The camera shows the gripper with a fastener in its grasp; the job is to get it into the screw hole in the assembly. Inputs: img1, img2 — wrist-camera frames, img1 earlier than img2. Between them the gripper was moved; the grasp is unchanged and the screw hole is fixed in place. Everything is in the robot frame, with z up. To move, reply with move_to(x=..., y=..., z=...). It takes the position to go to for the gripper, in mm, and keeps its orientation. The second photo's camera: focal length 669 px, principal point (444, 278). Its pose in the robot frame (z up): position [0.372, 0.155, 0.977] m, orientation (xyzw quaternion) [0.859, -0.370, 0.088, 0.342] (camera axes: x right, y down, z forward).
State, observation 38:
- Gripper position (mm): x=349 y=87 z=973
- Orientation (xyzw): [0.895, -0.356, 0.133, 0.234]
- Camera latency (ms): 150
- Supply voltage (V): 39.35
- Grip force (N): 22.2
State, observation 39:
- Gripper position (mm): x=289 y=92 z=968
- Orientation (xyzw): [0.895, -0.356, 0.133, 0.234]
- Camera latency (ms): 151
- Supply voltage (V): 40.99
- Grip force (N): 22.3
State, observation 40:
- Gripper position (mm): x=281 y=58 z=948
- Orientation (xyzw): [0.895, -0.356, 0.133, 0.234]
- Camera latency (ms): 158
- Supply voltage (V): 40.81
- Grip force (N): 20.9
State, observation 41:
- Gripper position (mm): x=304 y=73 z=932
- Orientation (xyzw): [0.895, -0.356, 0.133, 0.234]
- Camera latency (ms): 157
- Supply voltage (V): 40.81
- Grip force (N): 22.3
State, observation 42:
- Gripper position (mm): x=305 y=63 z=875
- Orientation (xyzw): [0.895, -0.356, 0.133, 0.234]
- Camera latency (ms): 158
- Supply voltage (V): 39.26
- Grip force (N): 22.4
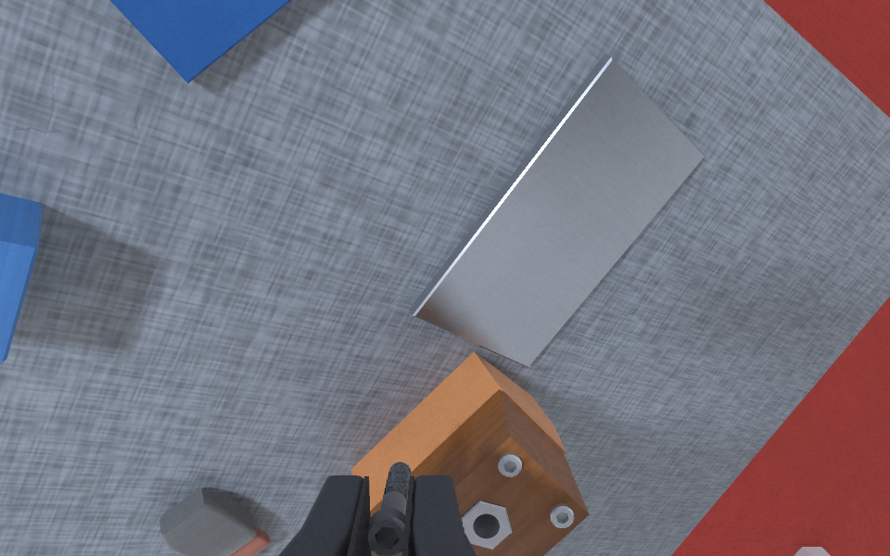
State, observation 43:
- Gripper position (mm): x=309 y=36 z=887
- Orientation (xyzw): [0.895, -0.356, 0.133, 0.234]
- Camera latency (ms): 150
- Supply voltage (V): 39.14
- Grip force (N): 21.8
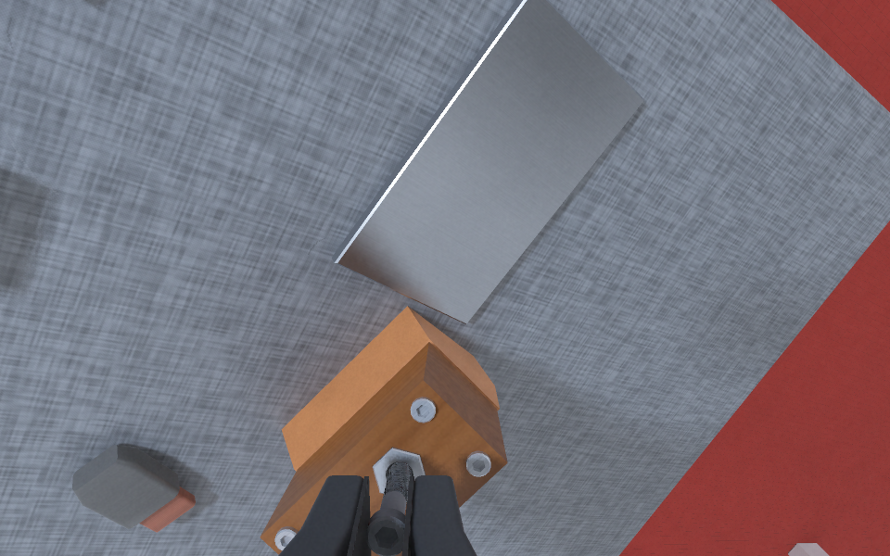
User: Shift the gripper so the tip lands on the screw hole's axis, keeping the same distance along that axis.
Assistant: move_to(x=308, y=36, z=887)

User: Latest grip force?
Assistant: 21.8 N

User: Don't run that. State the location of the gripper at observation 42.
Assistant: x=305 y=63 z=875

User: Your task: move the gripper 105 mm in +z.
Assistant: move_to(x=309, y=36, z=992)
